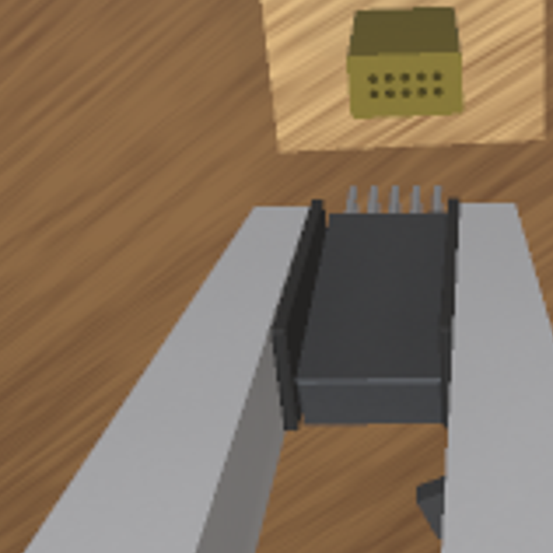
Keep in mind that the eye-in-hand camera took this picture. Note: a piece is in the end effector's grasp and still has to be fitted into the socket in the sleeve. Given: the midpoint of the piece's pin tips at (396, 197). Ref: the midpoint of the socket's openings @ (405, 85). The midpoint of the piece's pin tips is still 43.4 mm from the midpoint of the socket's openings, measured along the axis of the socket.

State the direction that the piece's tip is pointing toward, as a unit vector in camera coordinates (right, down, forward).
[0.00, -0.58, 0.81]
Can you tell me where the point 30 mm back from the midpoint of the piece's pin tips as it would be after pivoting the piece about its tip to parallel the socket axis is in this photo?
(392, 328)
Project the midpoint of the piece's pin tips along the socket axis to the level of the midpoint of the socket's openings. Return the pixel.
(399, 82)
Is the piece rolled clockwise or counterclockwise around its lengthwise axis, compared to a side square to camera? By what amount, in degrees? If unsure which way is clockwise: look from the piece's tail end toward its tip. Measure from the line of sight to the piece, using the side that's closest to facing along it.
counterclockwise, 9°
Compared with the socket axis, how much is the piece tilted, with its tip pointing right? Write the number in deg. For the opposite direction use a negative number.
3
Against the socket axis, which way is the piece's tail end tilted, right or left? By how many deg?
left, 3°
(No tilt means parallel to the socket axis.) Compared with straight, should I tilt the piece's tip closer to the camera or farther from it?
Farther from the camera.
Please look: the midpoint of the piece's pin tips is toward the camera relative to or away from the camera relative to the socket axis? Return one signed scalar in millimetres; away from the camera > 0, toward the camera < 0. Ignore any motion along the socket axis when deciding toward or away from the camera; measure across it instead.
-1
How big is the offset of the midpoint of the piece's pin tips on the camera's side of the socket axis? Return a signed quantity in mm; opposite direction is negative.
1
